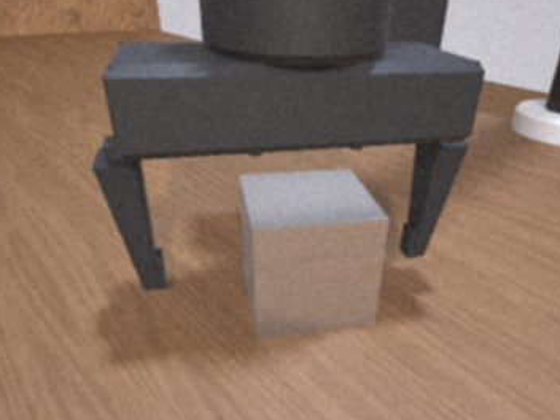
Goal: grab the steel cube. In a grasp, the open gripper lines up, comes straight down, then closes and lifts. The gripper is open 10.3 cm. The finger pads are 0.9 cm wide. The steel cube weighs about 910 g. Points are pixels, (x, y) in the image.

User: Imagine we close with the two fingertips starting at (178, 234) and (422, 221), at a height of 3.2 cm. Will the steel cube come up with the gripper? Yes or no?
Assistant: Yes
